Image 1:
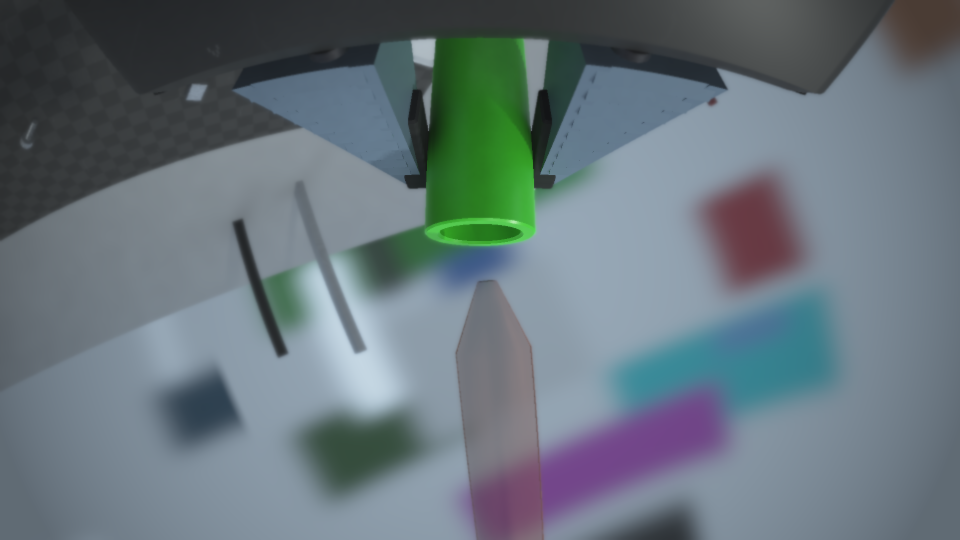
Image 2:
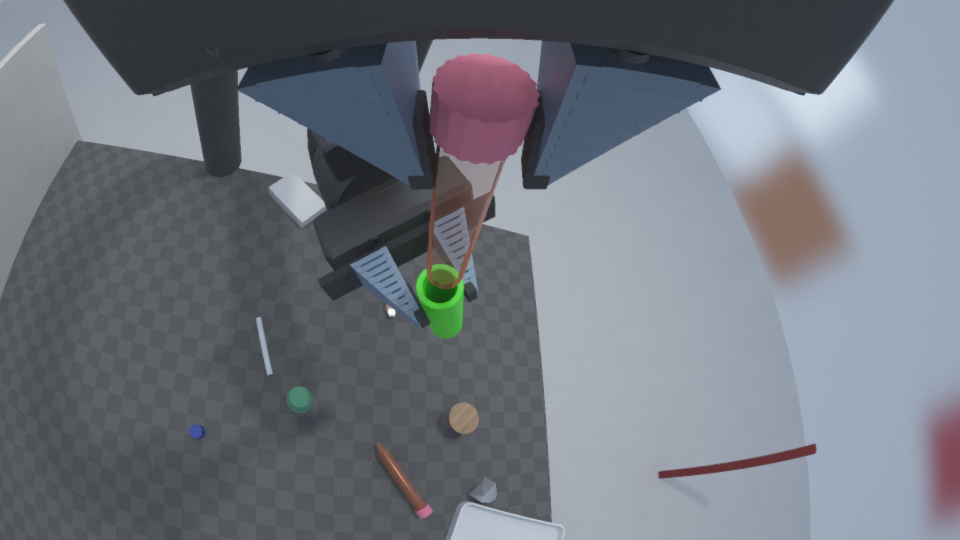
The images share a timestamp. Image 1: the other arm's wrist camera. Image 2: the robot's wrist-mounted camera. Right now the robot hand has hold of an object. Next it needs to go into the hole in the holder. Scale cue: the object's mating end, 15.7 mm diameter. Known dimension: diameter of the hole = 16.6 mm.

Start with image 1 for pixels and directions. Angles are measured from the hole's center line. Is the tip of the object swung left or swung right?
It's swung left.

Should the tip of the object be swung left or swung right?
It should be swung right.

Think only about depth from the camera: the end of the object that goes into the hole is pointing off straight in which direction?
Toward the camera

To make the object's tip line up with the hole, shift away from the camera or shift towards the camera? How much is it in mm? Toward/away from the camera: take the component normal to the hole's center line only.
1.6 mm towards

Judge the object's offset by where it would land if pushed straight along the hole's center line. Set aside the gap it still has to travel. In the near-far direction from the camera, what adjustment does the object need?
Move it nearer the camera.
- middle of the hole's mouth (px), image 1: (480, 235)
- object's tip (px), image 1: (487, 280)
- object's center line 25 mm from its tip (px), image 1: (498, 400)
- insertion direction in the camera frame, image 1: [0.00, -0.99, 0.14]
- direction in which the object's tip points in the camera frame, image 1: [-0.09, -0.99, 0.09]
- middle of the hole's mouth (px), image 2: (439, 286)
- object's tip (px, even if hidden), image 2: (443, 281)
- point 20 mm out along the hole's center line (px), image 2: (437, 271)
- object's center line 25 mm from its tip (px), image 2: (447, 261)
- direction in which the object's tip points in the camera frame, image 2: [-0.16, 0.34, 0.93]
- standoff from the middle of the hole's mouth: 9.2 mm
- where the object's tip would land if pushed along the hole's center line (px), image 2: (443, 287)
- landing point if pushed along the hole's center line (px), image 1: (486, 236)

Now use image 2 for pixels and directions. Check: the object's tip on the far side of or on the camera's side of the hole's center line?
camera's side
